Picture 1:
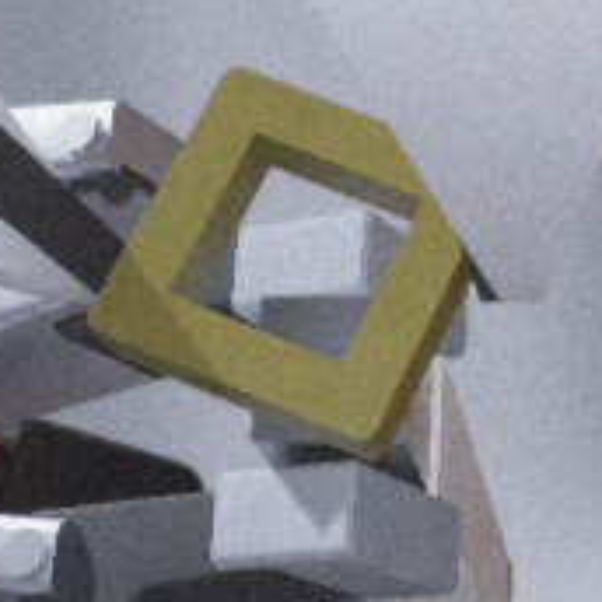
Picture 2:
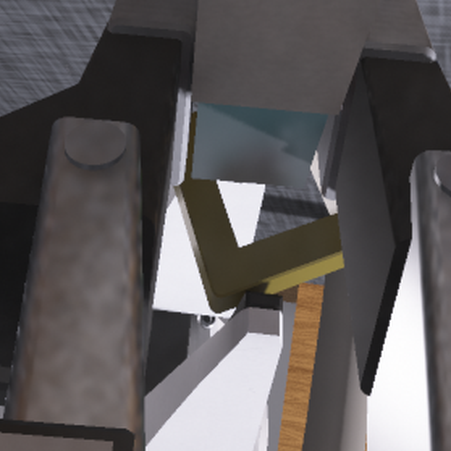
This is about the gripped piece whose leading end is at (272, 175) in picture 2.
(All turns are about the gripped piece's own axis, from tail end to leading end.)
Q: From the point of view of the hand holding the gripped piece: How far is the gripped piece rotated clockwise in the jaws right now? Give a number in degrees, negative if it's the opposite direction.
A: 22.9

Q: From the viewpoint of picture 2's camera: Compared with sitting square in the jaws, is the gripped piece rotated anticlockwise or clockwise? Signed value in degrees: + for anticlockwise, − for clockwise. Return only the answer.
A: 22.9

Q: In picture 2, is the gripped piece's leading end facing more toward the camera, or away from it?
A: toward

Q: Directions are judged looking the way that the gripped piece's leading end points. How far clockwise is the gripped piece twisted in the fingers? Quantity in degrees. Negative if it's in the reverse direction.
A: 22.9
